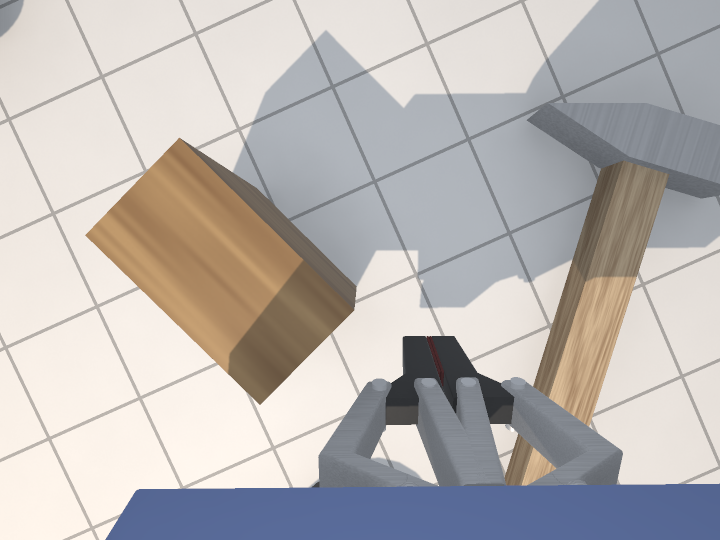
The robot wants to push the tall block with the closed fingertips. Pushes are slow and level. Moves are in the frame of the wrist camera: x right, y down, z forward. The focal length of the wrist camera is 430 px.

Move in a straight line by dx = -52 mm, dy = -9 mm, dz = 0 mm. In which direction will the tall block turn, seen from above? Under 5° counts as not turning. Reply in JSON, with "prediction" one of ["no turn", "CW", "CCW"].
{"prediction": "CW"}

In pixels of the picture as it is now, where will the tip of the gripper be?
(296, 323)

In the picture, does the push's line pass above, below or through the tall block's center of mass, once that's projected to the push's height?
Below it

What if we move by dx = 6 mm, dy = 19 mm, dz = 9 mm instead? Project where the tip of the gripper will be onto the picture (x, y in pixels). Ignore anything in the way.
(439, 388)

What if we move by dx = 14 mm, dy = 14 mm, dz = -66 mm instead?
(529, 453)

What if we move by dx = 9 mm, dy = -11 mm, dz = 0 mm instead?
(451, 318)

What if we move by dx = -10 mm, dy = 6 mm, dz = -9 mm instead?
(405, 368)

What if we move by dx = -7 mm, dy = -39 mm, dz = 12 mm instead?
(408, 249)

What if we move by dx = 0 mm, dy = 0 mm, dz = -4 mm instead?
(430, 348)
